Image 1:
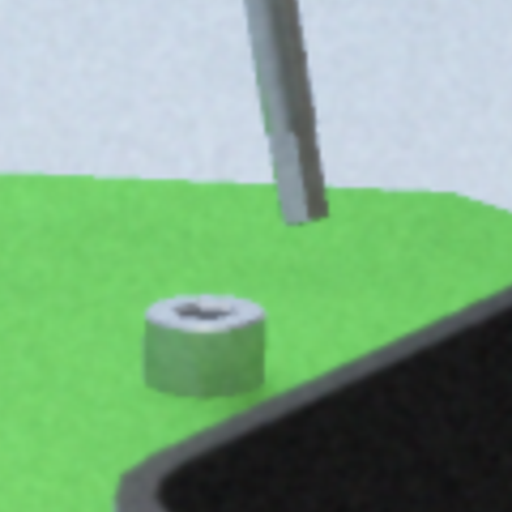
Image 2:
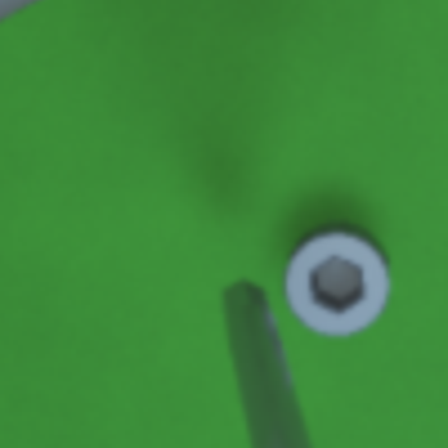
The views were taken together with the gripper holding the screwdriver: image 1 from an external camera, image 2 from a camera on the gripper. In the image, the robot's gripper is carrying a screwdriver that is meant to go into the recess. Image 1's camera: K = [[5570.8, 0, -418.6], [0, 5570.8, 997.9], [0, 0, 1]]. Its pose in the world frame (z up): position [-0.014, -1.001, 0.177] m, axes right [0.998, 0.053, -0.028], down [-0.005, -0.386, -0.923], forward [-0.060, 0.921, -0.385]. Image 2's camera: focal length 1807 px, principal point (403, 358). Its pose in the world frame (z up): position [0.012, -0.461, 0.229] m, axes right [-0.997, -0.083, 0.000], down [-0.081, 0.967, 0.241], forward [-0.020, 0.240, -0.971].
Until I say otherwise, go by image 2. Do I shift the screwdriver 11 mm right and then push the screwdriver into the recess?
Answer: Not yet. Tilt the screwdriver's rear end 9.3° left and 6.0° up in the image, pivoting on its tip. Turn it 4.5° counterclockwise, as seen from its rear end. Then make that move, and guide it straight in.
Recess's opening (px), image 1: (205, 310)
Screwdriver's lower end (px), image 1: (305, 220)
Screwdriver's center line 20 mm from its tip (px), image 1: (276, 36)
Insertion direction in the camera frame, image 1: [0.03, 0.92, 0.38]
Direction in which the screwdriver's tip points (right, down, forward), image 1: [0.19, 0.94, 0.28]
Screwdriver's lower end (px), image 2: (243, 300)
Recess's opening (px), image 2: (336, 285)
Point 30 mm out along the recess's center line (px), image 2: (326, 341)
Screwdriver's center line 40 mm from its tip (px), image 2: (276, 427)
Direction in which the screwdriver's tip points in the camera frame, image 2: [-0.16, -0.34, 0.93]
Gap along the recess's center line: 10 mm
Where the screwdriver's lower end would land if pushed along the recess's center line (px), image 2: (250, 283)
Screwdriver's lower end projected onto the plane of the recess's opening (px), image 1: (303, 307)
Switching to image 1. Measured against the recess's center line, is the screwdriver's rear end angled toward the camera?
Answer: No
